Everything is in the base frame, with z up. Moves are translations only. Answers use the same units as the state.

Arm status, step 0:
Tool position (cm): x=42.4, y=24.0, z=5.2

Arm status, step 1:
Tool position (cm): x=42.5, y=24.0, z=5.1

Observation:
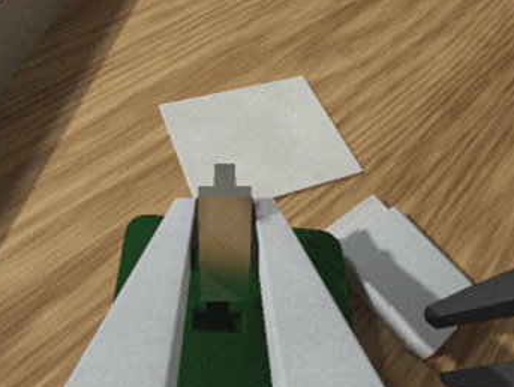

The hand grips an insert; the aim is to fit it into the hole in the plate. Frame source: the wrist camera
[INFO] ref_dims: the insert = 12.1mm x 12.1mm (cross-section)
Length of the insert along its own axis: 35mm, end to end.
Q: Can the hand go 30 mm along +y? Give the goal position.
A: x=42.5, y=27.0, z=5.1
